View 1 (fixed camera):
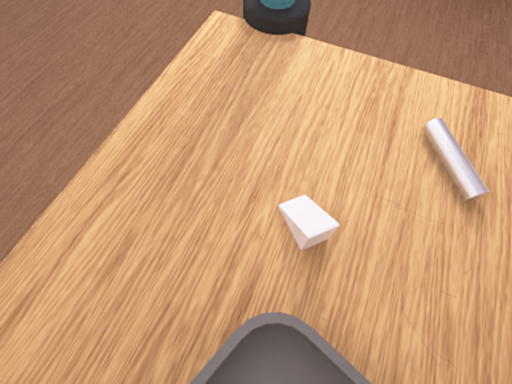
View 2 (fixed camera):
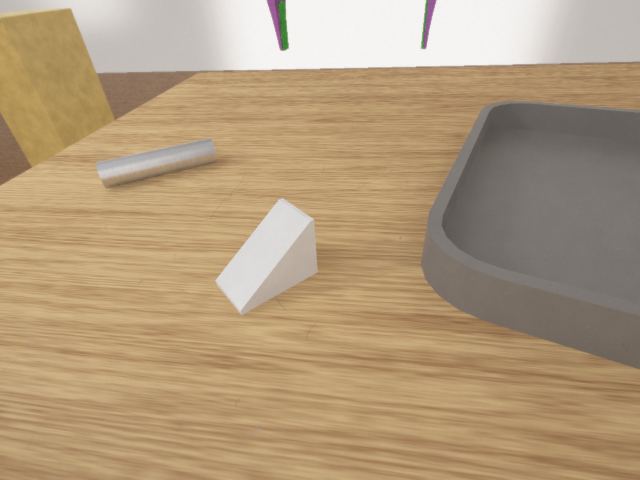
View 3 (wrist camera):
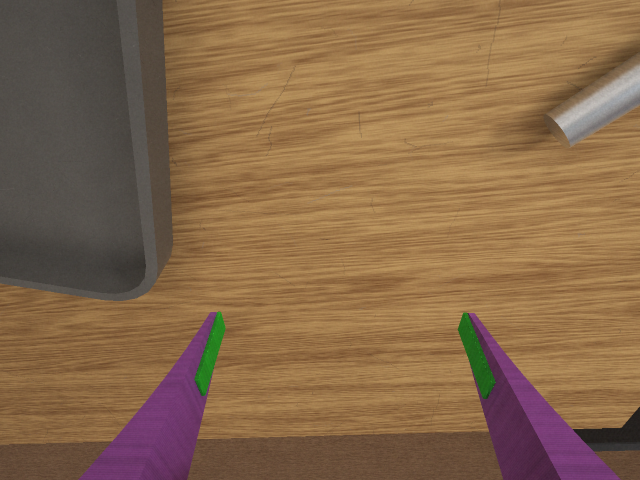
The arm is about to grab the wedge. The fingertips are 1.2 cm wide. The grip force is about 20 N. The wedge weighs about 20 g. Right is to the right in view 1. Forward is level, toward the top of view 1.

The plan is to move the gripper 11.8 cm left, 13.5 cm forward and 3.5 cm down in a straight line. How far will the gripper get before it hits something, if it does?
All the way
